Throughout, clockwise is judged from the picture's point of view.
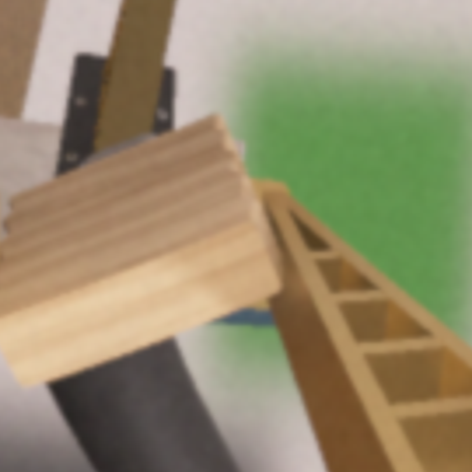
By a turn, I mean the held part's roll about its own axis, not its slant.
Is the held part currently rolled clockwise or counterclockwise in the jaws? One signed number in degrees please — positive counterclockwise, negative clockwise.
+24
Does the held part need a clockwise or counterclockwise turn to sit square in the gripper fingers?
clockwise
